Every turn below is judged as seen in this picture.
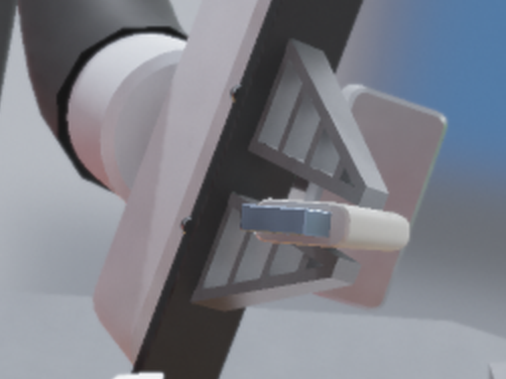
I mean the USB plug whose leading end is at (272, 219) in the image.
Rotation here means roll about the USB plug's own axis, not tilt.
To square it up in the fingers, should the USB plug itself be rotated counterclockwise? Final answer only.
No
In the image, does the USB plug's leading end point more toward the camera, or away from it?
Toward
